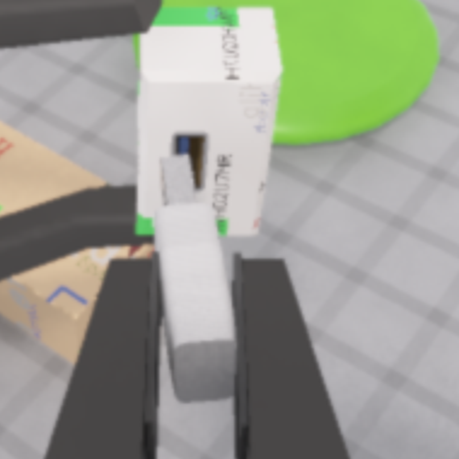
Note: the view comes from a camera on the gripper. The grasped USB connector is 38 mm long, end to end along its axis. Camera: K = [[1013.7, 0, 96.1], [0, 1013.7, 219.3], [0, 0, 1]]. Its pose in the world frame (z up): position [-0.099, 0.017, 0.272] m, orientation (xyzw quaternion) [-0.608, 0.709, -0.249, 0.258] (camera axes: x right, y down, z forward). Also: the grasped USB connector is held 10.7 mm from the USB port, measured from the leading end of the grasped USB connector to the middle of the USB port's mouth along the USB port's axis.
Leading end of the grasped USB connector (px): (174, 182)
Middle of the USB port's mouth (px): (188, 162)
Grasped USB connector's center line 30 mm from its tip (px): (198, 328)
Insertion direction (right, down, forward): [0.03, -0.71, 0.70]
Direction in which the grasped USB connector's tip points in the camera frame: [-0.06, -0.71, 0.70]
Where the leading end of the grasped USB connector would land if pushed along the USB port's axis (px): (173, 139)
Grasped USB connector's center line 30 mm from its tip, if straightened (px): (179, 328)

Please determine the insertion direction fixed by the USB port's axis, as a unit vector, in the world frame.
[0.99, -0.16, -0.05]

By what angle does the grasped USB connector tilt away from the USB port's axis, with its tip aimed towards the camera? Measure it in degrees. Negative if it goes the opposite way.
1

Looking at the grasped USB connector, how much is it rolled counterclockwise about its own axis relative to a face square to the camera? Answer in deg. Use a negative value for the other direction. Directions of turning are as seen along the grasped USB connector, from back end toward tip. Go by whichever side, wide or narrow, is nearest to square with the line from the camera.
-6

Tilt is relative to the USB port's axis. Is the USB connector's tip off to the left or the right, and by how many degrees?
The left, 5°

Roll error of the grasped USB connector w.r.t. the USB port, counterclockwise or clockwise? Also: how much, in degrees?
Counterclockwise, 3°

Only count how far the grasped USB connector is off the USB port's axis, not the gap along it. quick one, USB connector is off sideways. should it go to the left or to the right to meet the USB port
to the right

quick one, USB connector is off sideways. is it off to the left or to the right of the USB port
to the left

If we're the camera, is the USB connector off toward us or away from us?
toward us
